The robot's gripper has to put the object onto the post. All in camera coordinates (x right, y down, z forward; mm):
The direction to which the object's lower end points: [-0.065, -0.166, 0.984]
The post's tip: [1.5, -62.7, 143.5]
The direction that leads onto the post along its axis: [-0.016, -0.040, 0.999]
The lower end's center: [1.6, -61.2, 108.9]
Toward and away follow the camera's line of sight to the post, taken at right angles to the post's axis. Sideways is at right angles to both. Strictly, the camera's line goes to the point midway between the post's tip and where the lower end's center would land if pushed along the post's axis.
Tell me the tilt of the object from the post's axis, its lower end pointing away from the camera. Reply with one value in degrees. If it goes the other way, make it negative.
7
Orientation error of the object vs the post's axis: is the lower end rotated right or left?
left
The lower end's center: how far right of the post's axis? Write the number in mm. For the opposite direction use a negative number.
0
